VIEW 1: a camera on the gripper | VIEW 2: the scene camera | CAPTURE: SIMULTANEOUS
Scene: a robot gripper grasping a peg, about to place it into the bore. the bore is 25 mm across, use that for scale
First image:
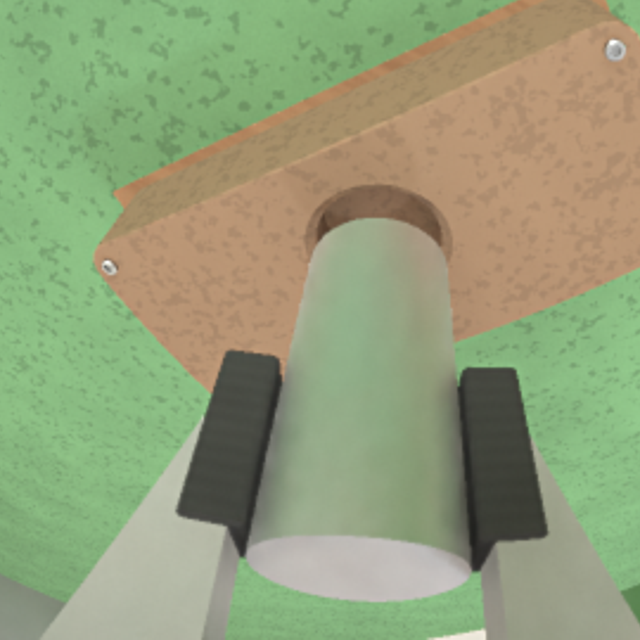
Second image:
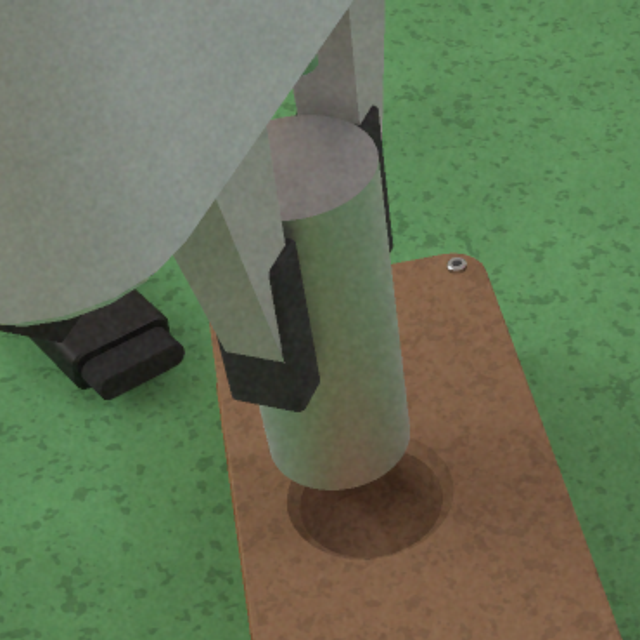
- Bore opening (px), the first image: [378, 247]
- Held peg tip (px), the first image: [378, 273]
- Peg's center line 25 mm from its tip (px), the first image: [370, 386]
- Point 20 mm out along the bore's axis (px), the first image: [374, 318]
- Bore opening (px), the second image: [369, 493]
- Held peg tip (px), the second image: [339, 436]
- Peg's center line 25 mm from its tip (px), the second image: [319, 322]
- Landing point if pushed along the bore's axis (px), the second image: [348, 487]
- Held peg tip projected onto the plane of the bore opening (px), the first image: [380, 230]
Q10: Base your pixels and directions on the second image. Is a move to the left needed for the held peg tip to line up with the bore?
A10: No
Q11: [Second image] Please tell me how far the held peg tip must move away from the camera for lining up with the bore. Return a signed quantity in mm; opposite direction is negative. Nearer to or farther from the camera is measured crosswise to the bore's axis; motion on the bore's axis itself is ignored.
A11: -2.1
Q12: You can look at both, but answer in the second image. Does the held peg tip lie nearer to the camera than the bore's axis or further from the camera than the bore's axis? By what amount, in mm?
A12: 2.1 mm further
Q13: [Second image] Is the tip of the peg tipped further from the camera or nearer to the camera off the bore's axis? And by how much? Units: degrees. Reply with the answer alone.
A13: 0.6 deg further
